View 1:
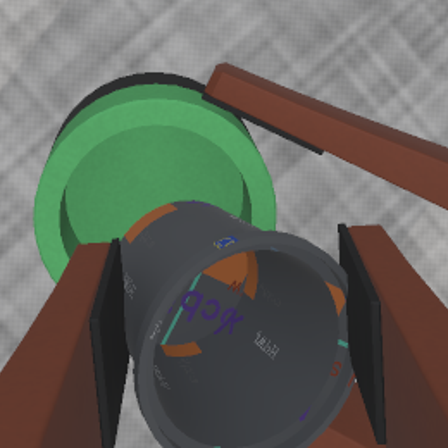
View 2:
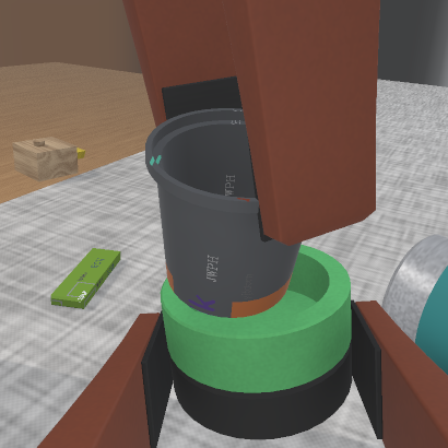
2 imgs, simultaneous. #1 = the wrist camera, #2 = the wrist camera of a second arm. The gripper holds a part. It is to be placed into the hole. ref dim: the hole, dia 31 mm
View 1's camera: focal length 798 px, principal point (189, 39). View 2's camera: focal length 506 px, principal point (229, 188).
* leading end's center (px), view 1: (181, 274)
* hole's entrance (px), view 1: (156, 218)
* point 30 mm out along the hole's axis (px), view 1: (161, 308)
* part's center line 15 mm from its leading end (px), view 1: (218, 315)
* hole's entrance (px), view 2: (254, 280)
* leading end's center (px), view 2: (228, 271)
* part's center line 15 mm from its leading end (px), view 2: (234, 208)
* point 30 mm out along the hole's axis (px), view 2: (242, 139)
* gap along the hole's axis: 5.8 mm
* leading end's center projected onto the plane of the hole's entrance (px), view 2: (231, 297)
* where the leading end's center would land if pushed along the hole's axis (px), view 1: (179, 258)
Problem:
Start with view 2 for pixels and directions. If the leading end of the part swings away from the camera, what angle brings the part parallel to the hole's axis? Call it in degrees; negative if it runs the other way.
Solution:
-15
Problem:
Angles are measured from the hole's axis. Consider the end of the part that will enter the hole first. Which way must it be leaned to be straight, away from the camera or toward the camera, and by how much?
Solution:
Toward the camera, 15°
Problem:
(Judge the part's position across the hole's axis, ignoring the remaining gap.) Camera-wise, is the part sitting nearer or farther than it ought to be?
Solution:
nearer
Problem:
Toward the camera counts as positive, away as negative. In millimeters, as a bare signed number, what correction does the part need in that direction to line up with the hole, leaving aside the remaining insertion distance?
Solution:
-6.1
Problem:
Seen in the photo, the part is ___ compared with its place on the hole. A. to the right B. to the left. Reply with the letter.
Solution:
B
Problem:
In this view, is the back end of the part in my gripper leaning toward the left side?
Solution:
No
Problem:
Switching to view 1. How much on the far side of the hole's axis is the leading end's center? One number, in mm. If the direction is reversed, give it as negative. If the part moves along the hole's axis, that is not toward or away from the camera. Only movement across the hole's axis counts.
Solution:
+7.2
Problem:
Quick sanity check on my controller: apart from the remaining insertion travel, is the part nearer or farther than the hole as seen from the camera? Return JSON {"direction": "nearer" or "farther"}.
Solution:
{"direction": "farther"}
